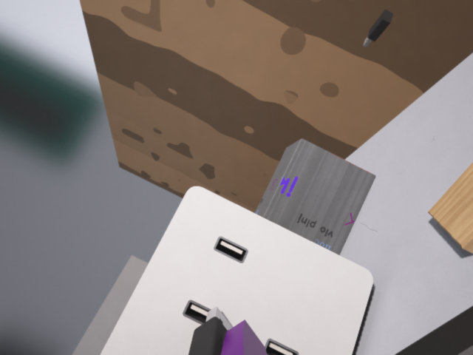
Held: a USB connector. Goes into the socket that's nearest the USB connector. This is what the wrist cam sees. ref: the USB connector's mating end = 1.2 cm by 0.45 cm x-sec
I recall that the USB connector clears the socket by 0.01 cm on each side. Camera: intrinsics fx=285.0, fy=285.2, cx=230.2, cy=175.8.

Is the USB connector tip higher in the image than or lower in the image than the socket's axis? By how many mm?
Lower, 2 mm

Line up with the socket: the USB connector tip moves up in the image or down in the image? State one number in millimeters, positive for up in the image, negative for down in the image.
2

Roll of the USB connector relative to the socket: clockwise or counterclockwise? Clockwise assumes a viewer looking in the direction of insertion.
Clockwise

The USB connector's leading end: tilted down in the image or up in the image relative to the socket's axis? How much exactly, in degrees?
Up, 19 deg

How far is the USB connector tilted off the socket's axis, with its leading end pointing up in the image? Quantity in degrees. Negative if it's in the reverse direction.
19
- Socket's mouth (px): [201, 314]
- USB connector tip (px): [221, 321]
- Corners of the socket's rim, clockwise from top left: [190, 301], [218, 315], [213, 327], [184, 313]
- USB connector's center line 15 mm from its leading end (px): [218, 348]
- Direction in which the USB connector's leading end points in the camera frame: [0.02, -0.08, 1.00]
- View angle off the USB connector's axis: 32 deg

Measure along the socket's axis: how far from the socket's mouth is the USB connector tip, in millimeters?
Unclear from nearly end-on: probably 0 to 8 mm. A look from the side would help.
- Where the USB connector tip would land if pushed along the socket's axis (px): [220, 320]
